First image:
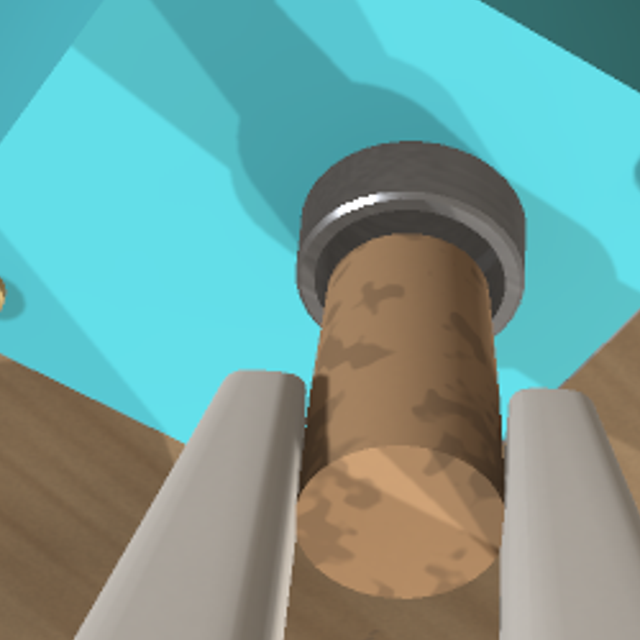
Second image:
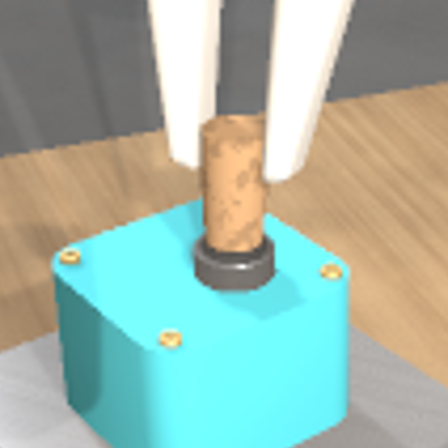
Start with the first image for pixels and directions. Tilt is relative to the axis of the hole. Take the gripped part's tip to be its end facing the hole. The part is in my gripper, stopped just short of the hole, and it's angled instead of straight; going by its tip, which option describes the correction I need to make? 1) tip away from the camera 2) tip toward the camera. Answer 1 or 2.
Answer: 2

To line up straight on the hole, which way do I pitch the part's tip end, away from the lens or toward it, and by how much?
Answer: Toward the lens, 3.2°
